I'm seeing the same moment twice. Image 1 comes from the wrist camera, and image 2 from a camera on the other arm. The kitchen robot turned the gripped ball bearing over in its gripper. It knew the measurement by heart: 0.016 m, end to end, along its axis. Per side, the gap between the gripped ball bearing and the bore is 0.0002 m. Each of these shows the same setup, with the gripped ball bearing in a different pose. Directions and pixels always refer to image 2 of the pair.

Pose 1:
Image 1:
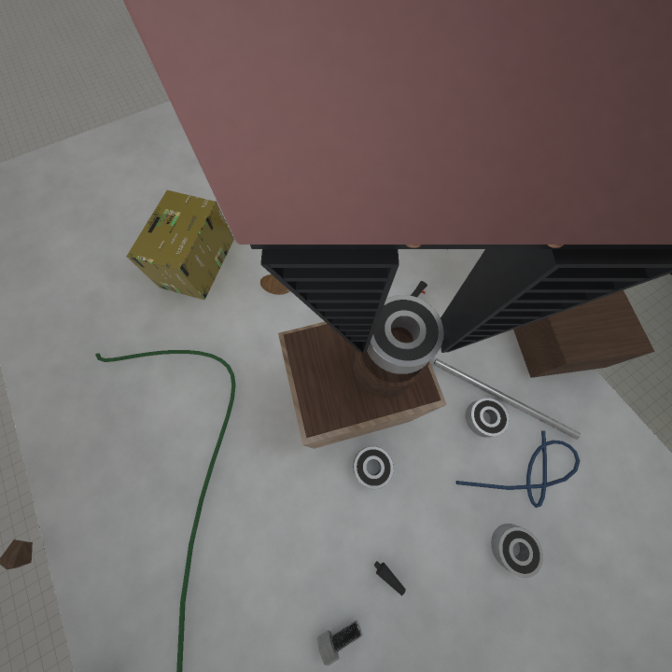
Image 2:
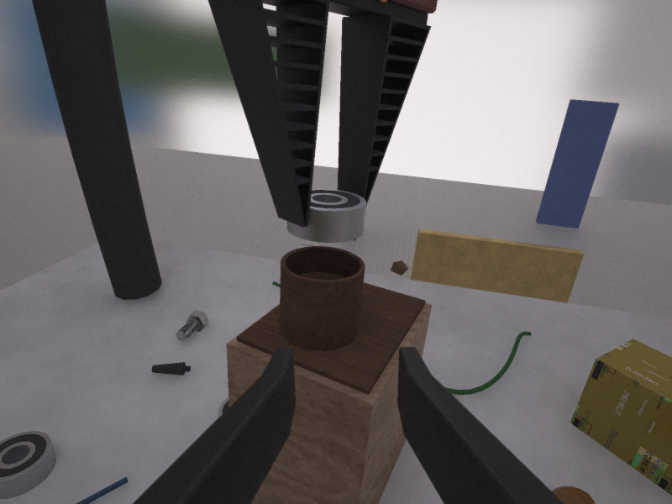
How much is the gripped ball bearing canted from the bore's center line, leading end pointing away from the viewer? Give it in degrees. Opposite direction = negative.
0

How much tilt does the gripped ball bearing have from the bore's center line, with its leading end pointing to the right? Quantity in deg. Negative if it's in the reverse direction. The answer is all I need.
0

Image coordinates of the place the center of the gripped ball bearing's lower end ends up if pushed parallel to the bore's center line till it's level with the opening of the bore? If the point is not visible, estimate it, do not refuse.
(323, 262)

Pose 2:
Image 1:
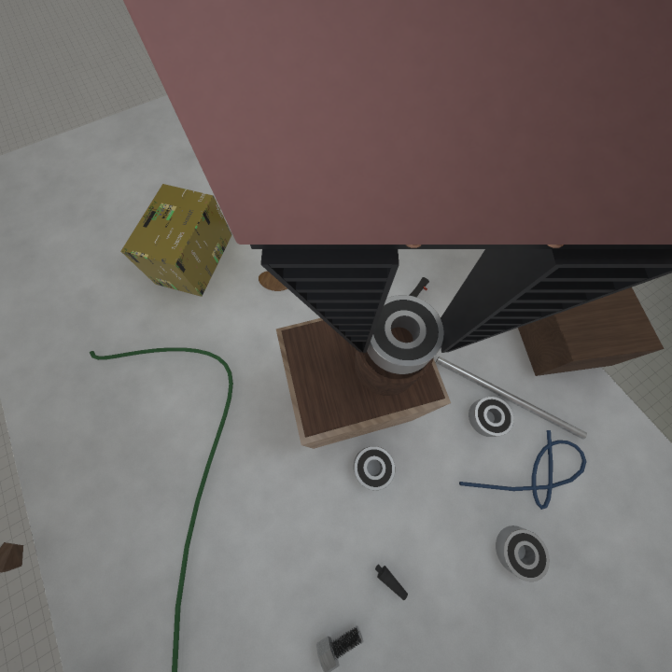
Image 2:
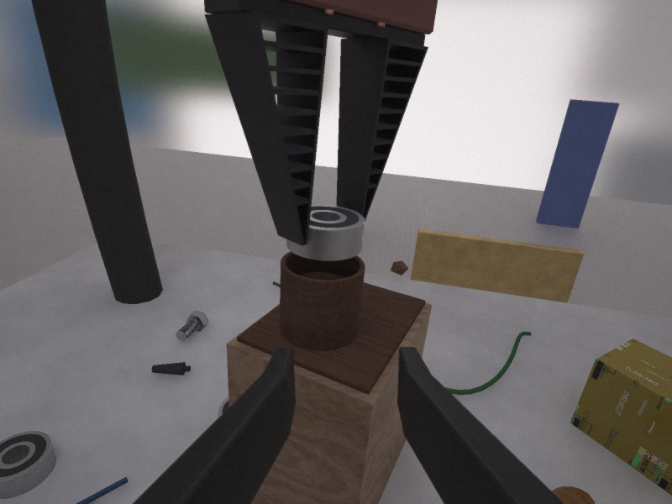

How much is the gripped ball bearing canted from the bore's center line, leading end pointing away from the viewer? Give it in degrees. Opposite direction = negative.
0

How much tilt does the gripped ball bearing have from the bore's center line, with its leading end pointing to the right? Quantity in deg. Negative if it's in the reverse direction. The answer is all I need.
0

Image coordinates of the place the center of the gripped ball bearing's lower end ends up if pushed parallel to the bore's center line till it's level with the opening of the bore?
(323, 262)

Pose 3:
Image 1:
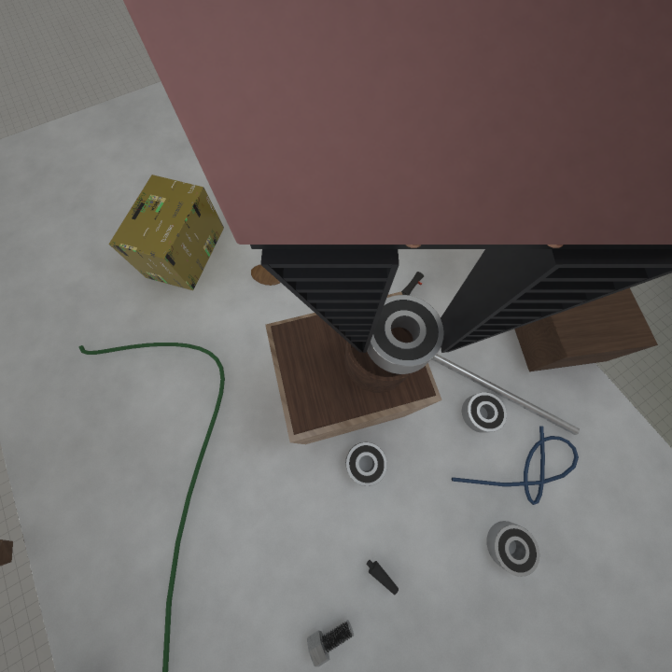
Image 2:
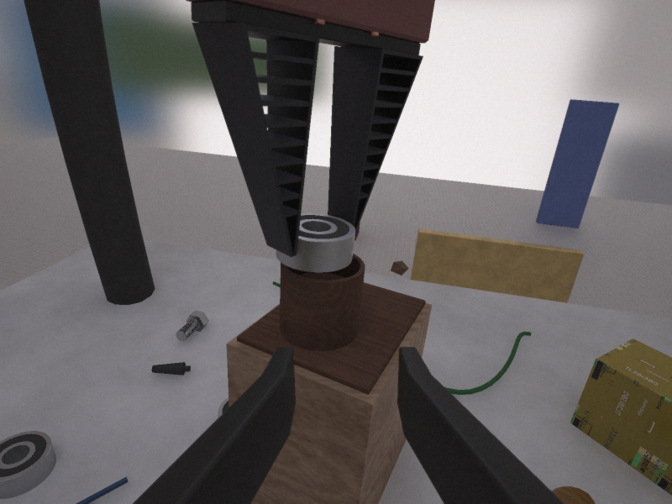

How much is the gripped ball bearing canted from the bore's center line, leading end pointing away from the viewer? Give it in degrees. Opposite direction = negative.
1

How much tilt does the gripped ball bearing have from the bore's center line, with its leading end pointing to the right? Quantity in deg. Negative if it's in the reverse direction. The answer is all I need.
-1

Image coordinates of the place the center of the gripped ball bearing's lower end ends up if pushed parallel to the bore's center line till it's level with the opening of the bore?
(313, 265)

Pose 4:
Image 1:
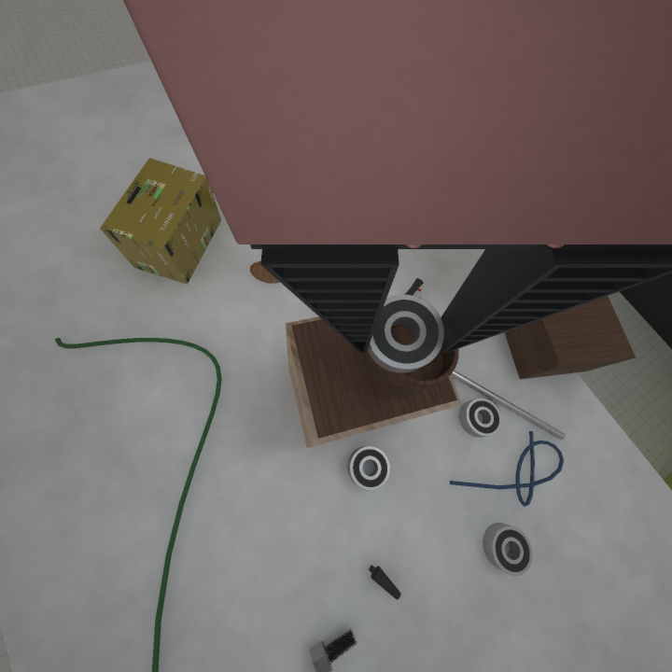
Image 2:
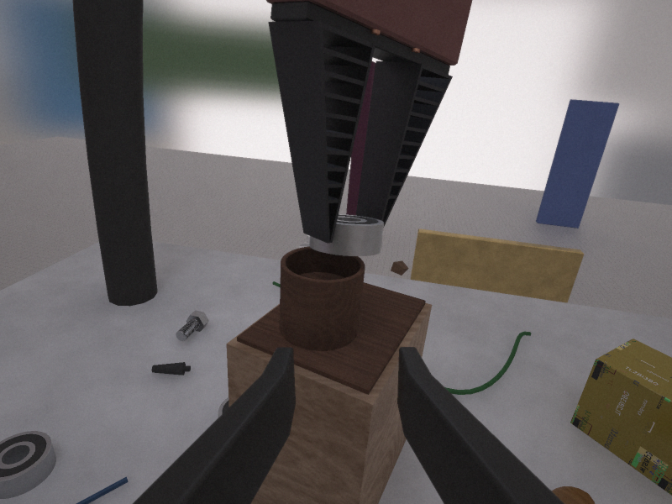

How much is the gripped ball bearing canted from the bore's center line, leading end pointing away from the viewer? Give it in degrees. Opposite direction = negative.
-11

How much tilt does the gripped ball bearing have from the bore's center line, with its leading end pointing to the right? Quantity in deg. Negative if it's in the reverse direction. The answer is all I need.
0

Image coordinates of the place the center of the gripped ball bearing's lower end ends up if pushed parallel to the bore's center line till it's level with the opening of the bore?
(344, 256)

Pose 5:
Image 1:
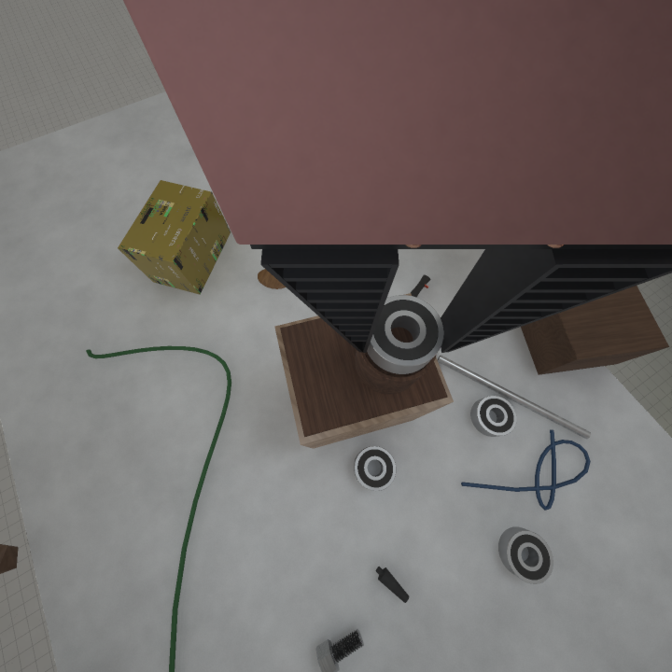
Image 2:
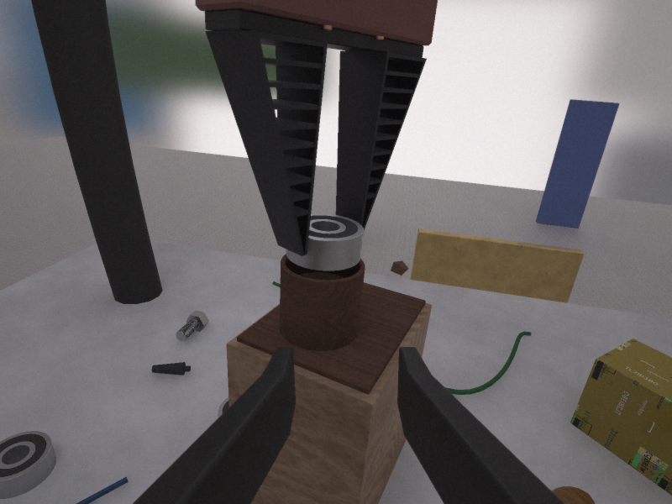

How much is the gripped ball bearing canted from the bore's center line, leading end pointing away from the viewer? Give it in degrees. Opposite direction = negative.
0

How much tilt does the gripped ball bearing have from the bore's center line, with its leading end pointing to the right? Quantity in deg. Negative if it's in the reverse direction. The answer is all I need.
0

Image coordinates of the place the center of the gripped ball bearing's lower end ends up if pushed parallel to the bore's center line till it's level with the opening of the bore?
(323, 262)

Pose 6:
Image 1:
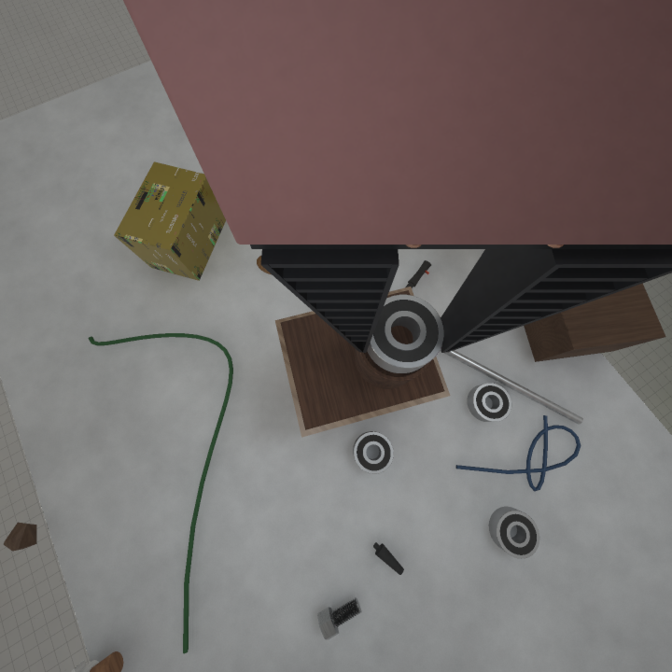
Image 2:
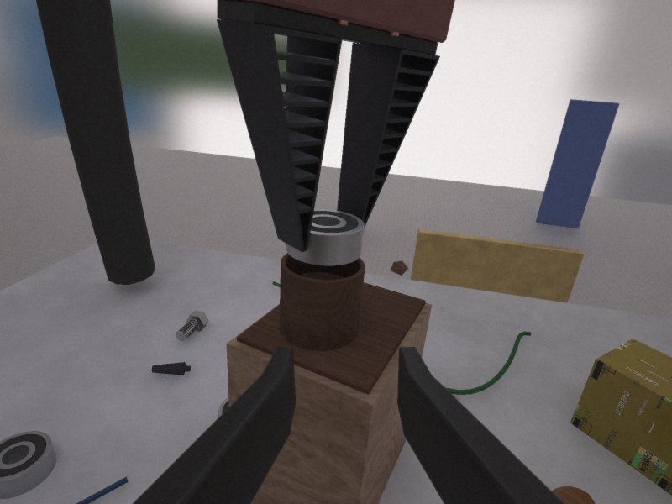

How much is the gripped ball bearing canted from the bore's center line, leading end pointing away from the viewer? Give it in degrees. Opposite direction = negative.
0

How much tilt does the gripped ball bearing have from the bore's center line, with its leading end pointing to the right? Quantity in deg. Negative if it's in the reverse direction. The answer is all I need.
0

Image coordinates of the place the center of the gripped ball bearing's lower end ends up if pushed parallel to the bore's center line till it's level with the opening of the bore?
(323, 262)
